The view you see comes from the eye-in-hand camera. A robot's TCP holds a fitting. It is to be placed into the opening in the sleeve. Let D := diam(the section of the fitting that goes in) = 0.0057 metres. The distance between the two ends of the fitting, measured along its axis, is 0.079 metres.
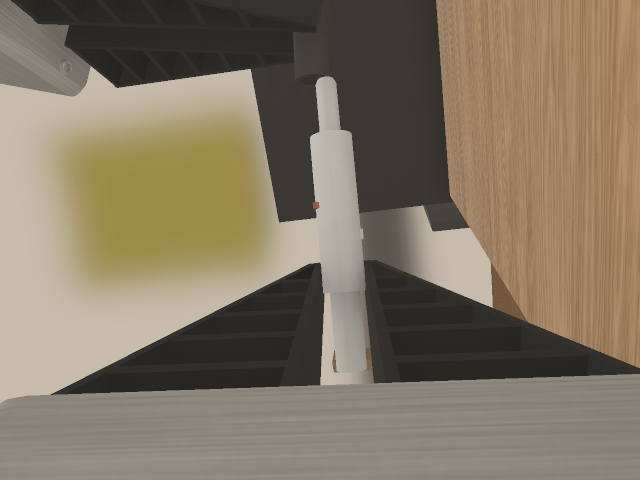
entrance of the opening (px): (312, 81)
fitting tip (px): (325, 80)
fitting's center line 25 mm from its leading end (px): (333, 168)
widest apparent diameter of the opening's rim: 23 px
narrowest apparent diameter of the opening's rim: 9 px
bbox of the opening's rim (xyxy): [300, 76, 323, 86]
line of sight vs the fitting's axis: 67.1°
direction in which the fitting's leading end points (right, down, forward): [-0.09, -0.99, 0.08]
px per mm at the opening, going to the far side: 1.4
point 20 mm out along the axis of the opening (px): (315, 150)
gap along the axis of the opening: 1.6 mm
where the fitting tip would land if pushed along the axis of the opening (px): (325, 74)
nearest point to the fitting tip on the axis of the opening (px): (312, 86)
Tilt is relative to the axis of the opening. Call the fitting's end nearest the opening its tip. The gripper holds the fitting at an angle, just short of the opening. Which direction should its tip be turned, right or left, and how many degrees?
Right, 2.2 degrees
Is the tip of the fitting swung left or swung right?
It's swung left.
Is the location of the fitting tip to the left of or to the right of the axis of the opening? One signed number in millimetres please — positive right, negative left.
3.7
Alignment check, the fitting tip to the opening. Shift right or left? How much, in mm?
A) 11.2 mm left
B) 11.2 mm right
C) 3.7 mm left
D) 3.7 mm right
C
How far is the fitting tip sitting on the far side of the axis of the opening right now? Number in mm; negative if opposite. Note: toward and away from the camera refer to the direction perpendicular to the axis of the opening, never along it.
-4.2
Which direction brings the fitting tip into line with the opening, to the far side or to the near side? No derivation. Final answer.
far side
